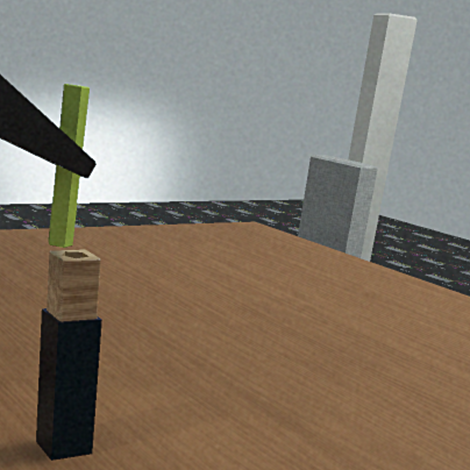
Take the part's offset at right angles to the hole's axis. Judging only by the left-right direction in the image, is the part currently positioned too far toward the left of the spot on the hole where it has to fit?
Yes
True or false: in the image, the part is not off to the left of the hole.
False
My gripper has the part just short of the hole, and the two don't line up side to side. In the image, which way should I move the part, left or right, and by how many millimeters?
Right, 7 mm
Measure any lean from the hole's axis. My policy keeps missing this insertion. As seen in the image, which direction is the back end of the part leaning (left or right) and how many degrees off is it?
Right, 3.0 degrees
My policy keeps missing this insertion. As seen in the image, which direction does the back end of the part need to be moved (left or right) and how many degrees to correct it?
Left, 3.0 degrees
